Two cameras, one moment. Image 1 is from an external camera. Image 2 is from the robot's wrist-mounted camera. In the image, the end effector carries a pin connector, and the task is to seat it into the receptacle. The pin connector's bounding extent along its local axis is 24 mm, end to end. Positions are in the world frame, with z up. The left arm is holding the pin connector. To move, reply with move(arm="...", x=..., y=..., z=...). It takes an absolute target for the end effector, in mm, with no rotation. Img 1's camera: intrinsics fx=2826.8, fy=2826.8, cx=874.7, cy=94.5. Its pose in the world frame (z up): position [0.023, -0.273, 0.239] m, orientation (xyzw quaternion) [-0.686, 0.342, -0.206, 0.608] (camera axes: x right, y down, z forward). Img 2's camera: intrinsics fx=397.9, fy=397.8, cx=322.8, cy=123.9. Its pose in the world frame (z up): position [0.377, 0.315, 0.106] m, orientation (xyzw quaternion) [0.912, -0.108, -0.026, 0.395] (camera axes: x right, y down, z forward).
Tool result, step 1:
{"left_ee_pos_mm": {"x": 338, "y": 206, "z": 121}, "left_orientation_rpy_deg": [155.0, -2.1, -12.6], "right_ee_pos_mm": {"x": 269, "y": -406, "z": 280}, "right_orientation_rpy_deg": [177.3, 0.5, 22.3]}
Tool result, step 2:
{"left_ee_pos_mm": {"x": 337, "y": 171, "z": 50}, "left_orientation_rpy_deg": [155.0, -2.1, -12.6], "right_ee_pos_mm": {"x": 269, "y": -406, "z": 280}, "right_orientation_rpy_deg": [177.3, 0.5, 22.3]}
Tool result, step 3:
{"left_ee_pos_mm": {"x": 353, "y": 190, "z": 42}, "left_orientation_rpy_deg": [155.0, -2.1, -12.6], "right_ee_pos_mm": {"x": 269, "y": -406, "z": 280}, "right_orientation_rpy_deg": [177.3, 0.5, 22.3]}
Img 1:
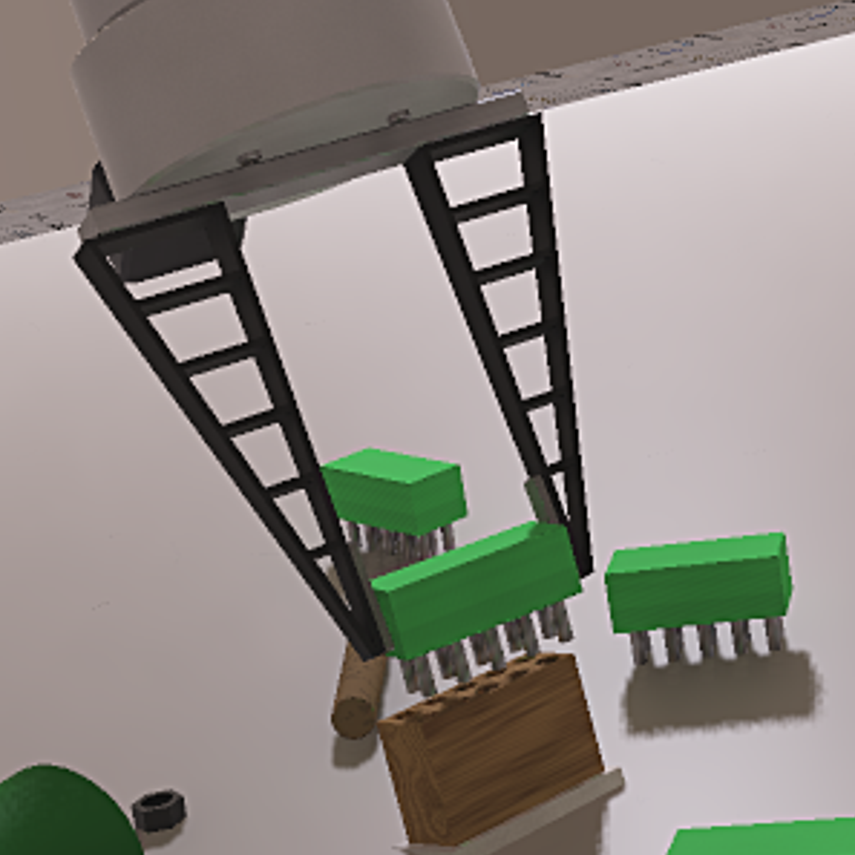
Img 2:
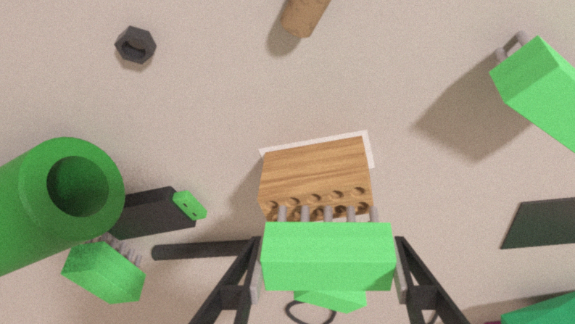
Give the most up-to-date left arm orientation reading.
[155.0, -2.1, -12.6]
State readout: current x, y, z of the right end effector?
{"x": 269, "y": -406, "z": 280}
